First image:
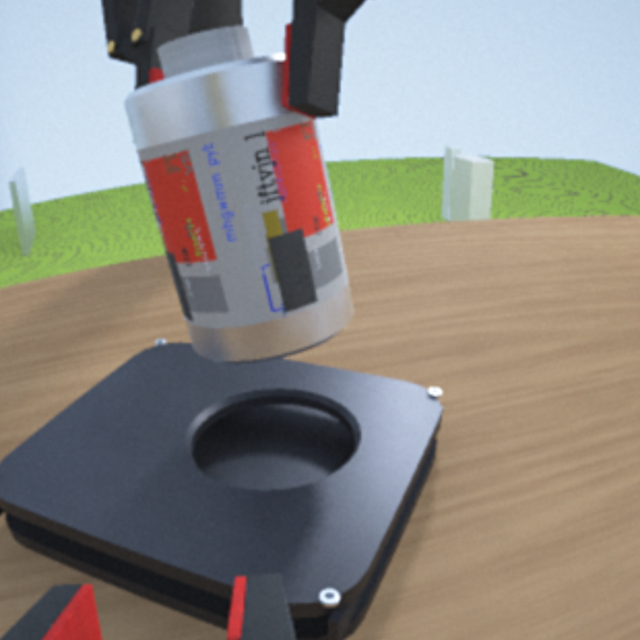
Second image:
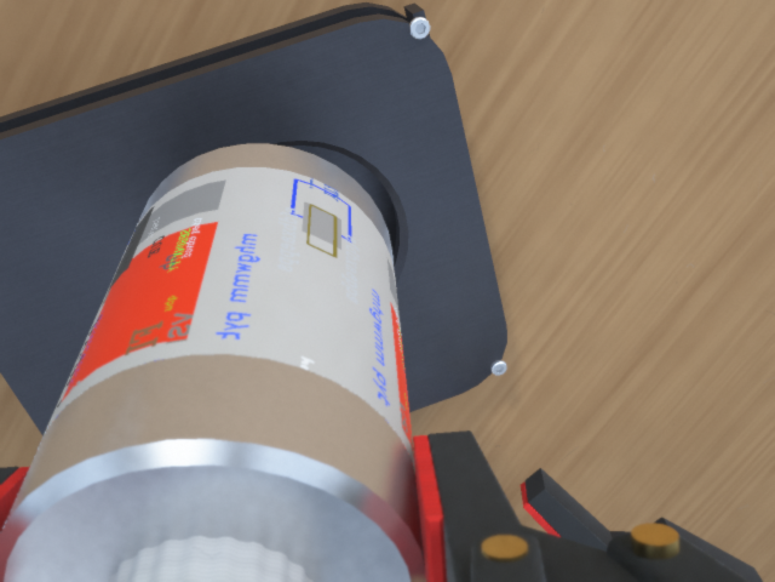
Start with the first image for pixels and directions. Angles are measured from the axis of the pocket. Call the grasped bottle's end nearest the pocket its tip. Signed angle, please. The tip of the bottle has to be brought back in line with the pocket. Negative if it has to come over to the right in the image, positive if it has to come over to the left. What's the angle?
9.5°

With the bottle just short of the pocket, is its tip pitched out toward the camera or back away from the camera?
Out toward the camera

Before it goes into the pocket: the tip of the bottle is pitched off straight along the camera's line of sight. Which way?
Toward the lens

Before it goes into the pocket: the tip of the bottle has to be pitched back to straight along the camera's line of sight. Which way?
Away from the lens

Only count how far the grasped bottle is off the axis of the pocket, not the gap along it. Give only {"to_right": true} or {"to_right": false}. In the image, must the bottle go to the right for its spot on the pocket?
{"to_right": false}

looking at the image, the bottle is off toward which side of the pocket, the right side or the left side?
the right side

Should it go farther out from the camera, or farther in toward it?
Farther in toward the camera, 18.0 mm.
